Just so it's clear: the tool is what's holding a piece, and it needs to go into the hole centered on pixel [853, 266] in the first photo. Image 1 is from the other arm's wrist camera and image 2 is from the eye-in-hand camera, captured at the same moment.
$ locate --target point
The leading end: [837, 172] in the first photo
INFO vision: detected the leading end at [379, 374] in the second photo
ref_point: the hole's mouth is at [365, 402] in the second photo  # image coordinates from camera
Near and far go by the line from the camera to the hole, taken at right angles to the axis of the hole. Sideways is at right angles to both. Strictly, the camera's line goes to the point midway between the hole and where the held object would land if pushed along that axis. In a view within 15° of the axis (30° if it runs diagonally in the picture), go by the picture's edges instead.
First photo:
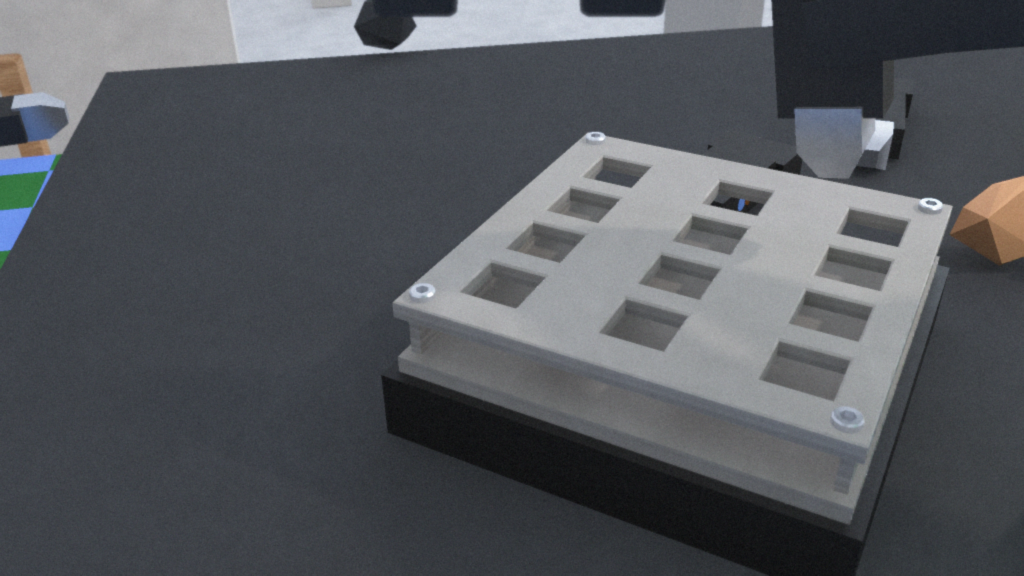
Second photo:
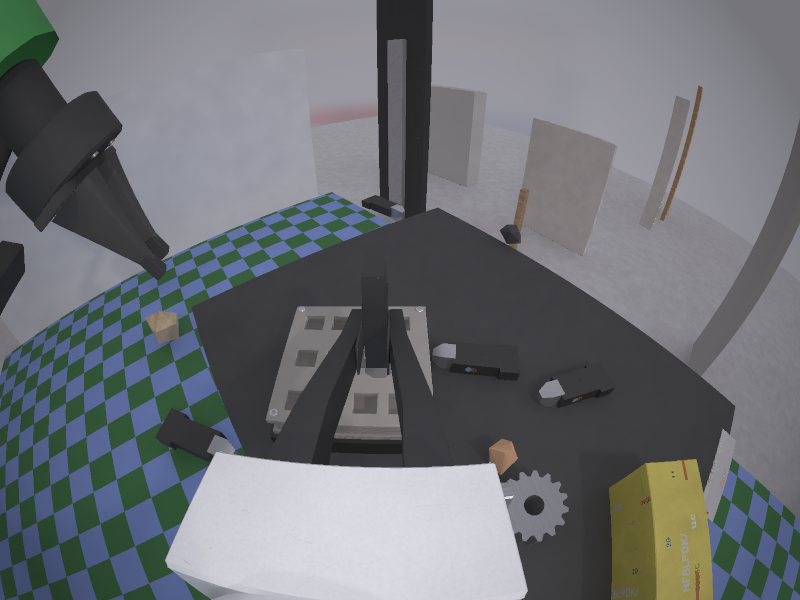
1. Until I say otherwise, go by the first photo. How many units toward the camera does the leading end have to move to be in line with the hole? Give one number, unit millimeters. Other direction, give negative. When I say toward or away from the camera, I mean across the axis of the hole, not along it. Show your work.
The first photo: leading end at [837, 172], hole at [853, 266]
The second photo: leading end at [379, 374], hole at [365, 402]
Let g be the gap along the axis, d the offset away from the first photo's camera, and s the offset to the right in the first photo
s ≈ -8.5 mm
In the first photo it looks 23.5 mm out along the axis: 0.87 g + 0.5 d + 0.01 s = 23.5
In the second photo it looks 11.9 mm across the axis (right is positive): 1.0 d - 0.05 s = 11.9
Solving: g = 20.5 mm, d = 11.5 mm
Final answer: 11.5

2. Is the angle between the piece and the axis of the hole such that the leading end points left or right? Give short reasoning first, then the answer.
Leading end at [837, 172]
20 mm back along its center line: [835, 98]
If it were straight, that would be at [850, 100]
The difference has a component of 15.2 px left
At about 4.17 px/mm, that's 15.2 / 4.17 = 3.6 mm
Its rear end leans asin(3.6 / 20) = 10° that way, so its leading end points right
Final answer: right
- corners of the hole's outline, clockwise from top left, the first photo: [829, 245], [892, 259], [879, 289], [814, 274]
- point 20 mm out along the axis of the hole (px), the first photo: [867, 198]
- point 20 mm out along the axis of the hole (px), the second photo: [362, 387]
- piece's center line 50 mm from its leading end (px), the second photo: [376, 309]
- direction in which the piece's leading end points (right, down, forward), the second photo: [0.00, 0.85, 0.52]
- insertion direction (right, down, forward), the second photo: [0.00, 0.74, 0.67]
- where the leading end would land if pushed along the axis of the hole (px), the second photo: [380, 391]
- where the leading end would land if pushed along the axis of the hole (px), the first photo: [824, 240]

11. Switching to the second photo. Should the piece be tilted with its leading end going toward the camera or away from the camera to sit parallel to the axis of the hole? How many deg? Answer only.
away, 11°

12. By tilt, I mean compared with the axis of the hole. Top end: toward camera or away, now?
away

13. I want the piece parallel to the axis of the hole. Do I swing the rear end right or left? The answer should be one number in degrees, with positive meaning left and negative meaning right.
1
